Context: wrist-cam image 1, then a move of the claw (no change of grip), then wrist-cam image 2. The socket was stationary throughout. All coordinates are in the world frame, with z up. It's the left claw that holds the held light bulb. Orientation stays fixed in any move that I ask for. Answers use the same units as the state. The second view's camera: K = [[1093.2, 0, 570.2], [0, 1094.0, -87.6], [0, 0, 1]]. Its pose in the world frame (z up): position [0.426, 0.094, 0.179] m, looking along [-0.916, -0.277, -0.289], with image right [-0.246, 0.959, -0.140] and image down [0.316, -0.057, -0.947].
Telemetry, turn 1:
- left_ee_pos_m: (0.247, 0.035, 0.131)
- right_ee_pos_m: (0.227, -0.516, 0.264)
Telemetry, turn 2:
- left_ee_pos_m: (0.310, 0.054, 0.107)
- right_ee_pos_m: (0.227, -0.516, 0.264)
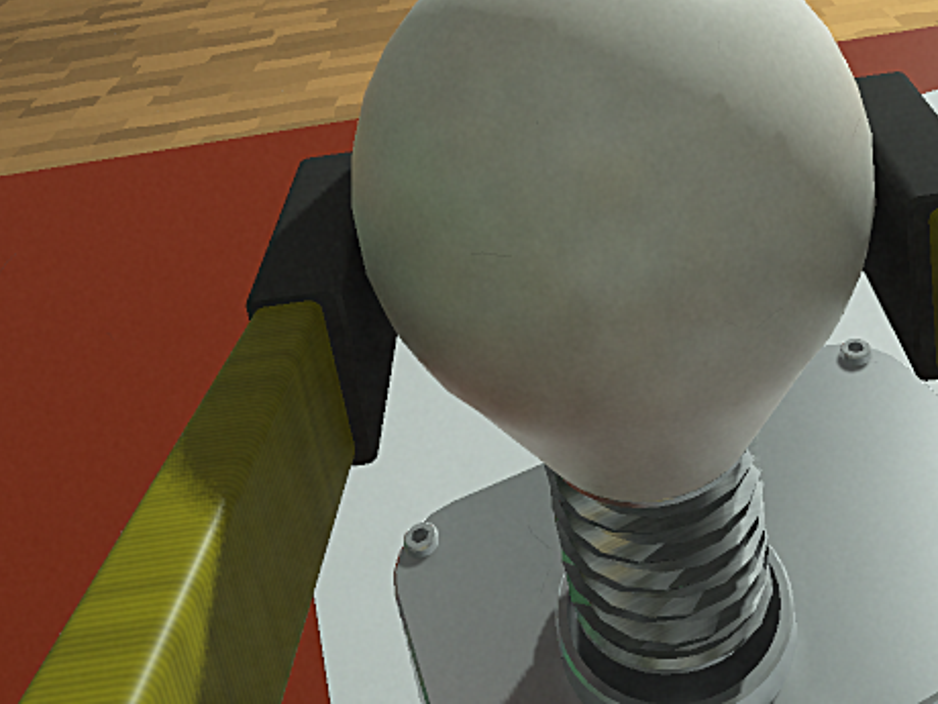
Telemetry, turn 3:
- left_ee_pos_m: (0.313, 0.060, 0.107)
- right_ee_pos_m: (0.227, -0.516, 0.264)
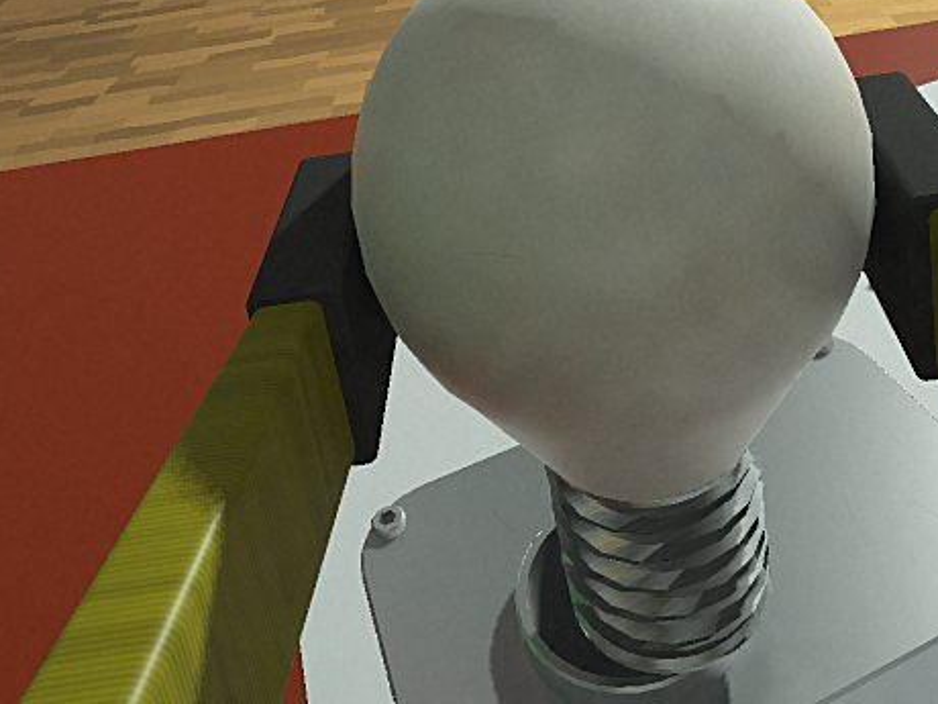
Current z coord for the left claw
0.107 m
